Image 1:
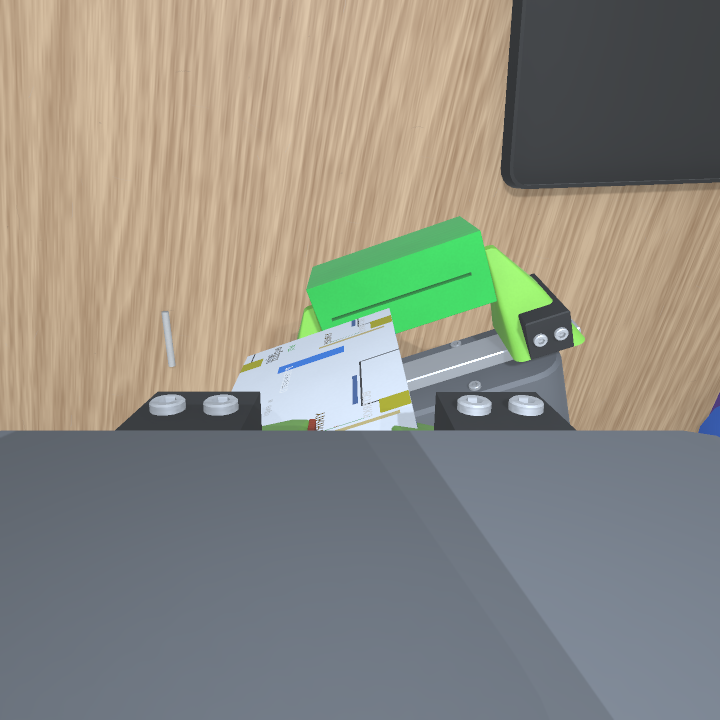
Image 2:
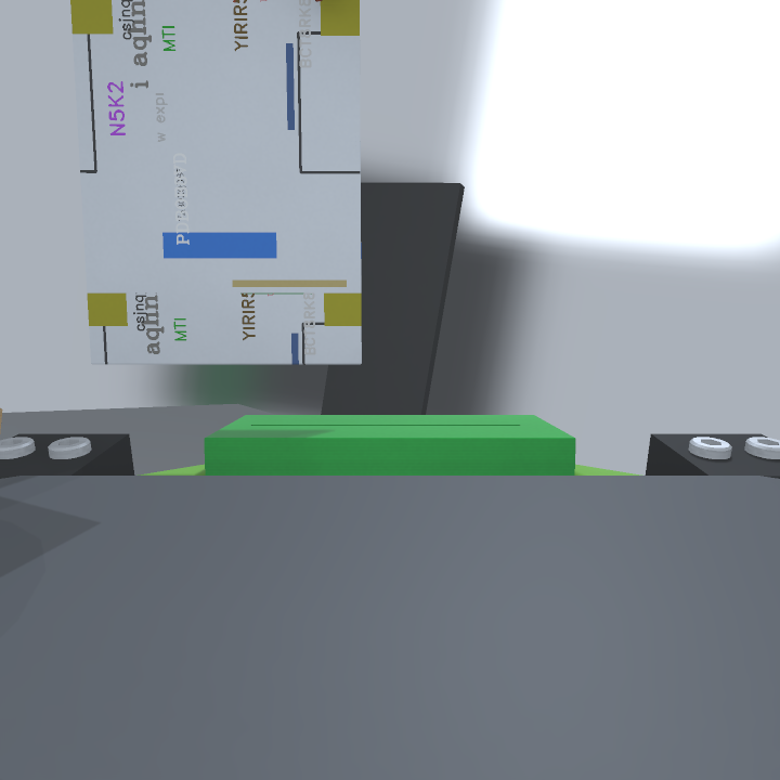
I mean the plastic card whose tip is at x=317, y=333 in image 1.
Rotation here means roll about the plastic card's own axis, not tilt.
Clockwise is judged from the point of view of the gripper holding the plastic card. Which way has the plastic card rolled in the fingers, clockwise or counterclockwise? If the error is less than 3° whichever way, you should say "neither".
counterclockwise

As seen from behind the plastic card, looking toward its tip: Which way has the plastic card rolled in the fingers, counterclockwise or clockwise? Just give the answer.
counterclockwise

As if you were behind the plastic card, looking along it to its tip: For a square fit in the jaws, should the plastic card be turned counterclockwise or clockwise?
clockwise
